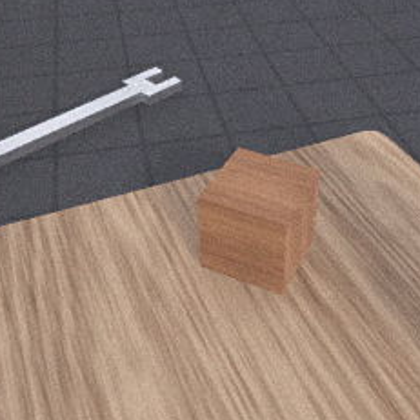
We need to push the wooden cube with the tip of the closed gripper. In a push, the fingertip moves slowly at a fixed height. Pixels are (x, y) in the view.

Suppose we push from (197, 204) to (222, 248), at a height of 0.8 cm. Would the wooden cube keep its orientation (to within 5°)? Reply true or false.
false
